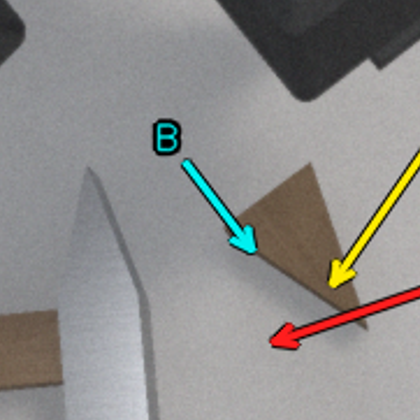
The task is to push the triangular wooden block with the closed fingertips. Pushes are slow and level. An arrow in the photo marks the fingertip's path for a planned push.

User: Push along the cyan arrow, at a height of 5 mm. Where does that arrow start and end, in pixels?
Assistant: From [186, 163] to [251, 249]

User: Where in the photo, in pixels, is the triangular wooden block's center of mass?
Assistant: [301, 242]

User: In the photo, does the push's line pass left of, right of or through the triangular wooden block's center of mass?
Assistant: Left of it

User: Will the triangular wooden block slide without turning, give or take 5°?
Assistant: No.
